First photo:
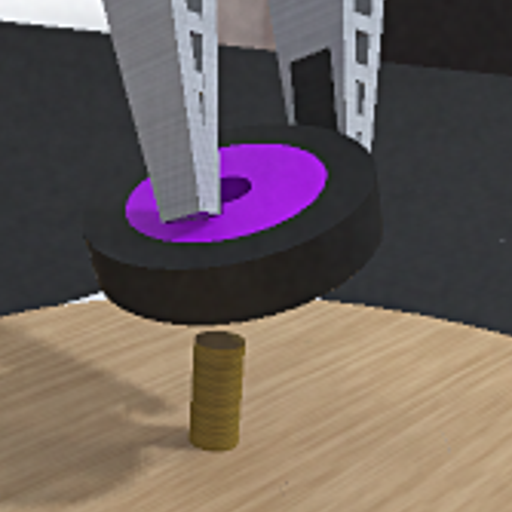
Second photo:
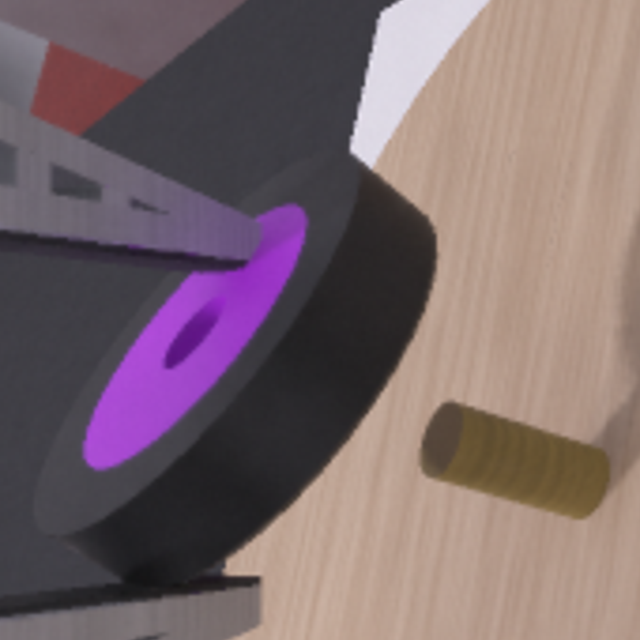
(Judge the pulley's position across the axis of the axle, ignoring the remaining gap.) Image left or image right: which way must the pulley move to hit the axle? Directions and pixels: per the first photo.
Image left

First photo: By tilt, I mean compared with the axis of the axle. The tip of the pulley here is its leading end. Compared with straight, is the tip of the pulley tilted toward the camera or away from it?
The tip is tilted 13° away from the camera.

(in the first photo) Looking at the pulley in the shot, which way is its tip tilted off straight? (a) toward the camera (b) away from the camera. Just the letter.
b

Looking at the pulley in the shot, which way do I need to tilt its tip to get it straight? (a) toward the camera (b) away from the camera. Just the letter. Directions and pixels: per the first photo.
a

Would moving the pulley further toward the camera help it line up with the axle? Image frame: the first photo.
No

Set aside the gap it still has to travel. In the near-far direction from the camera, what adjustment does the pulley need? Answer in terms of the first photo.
Move it farther from the camera.

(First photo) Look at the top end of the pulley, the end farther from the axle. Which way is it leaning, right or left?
Left

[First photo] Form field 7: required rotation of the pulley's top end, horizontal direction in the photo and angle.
Right, 13°
